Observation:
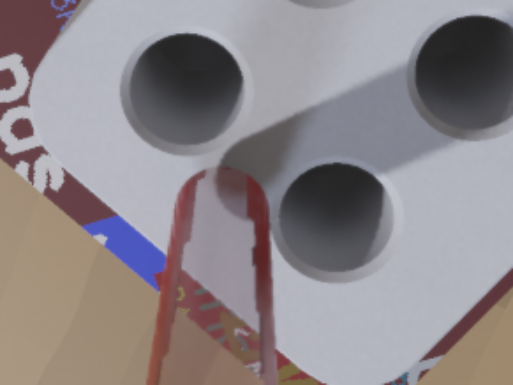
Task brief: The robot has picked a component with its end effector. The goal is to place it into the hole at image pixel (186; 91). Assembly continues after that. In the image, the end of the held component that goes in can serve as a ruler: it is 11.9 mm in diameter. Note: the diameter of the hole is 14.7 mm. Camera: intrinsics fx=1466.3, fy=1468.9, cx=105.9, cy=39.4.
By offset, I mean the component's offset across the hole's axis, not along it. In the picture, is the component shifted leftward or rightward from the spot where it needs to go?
It's shifted rightward.

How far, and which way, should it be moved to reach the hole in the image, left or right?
6 mm left

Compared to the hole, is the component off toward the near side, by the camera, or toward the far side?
Toward the far side, 13 mm.

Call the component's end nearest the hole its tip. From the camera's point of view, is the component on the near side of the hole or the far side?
The far side.

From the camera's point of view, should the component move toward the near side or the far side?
Toward the near side.
